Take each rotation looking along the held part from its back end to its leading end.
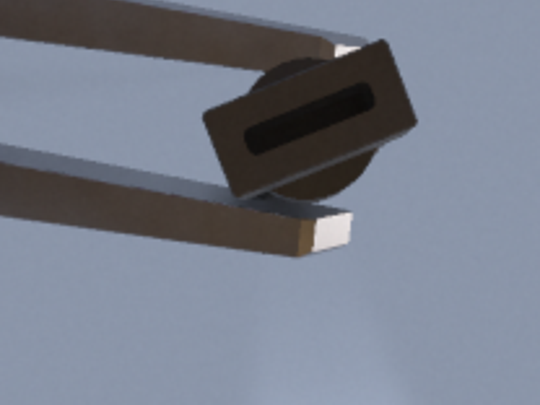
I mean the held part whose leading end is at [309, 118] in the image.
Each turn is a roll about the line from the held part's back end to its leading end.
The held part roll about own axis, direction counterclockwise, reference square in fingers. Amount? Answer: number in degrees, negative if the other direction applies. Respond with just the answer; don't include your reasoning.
-28
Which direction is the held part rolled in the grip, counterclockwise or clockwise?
Clockwise
